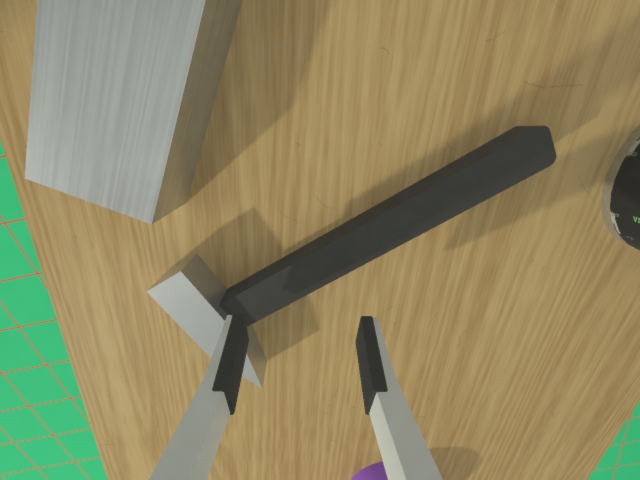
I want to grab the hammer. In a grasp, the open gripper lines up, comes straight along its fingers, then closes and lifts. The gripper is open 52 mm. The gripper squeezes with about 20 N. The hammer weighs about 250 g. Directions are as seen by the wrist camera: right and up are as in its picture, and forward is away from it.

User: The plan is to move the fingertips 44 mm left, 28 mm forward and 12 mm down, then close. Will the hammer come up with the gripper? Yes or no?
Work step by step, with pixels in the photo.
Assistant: Open fingertips: [182, 333] and [275, 335]
Their height above the table: 9 mm
Way in: clear.
The fingers overlap it by 14 mm from their tips.
Width at the pads: 31 mm
Once gripped, the pads press on it about 5° from head-on.
Weight: about 250 g
Center of mass: [231, 307]
The pads can hold that.
Answer: Yes

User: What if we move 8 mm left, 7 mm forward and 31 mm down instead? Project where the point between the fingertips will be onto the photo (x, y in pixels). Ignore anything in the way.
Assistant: [287, 386]

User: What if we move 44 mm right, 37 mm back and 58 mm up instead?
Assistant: [426, 192]
